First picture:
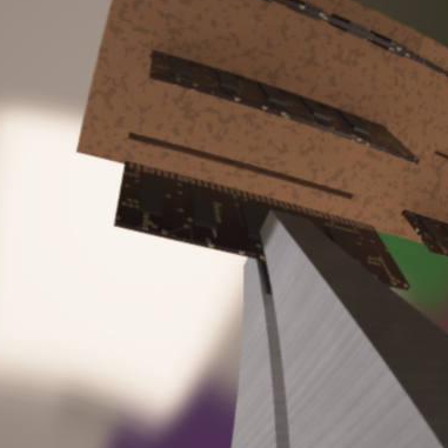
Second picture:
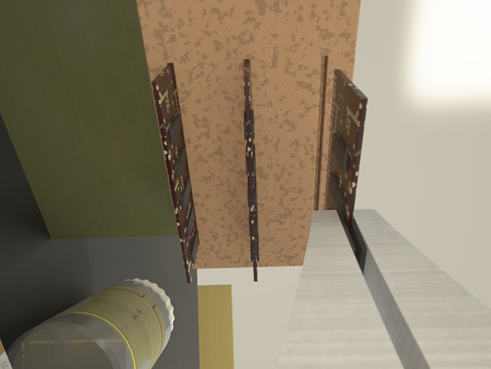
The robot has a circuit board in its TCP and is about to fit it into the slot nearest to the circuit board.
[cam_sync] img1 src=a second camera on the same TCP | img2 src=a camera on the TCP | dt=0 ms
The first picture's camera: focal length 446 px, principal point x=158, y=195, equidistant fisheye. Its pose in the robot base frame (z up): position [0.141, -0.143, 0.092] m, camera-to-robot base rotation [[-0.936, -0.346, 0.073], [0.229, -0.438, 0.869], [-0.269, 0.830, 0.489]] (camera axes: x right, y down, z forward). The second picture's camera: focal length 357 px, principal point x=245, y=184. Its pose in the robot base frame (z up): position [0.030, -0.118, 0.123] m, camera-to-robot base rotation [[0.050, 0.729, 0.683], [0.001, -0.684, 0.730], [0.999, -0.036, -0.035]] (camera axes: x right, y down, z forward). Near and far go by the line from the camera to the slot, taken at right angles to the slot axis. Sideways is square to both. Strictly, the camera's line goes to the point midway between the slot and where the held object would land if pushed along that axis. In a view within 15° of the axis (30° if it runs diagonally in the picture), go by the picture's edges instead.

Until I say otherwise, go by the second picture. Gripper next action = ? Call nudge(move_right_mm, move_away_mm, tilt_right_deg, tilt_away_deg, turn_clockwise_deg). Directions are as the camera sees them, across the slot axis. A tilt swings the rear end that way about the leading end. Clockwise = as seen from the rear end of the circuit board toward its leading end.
nudge(-0.1, 0.0, 0, 0, 0)
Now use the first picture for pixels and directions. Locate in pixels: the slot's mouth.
x=249, y=167
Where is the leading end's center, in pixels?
x=260, y=197
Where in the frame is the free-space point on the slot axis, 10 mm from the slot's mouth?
x=255, y=181
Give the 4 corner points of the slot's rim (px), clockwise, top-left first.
x=133, y=133, x=350, y=193, x=348, y=198, x=131, y=139
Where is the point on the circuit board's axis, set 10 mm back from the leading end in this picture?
x=266, y=215
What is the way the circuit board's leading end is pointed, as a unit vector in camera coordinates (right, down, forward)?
[0.01, -0.51, 0.86]
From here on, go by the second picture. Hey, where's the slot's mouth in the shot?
x=318, y=161
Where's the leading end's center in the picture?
x=327, y=185
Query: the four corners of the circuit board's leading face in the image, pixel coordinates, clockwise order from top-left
x=333, y=75, x=338, y=75, x=323, y=266, x=319, y=266
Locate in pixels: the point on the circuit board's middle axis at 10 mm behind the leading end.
x=333, y=200
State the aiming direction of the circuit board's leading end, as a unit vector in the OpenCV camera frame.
[0.01, -0.50, 0.86]
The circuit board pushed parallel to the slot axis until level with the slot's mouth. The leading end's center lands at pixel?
x=318, y=161
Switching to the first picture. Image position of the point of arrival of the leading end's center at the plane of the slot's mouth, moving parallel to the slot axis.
x=249, y=168
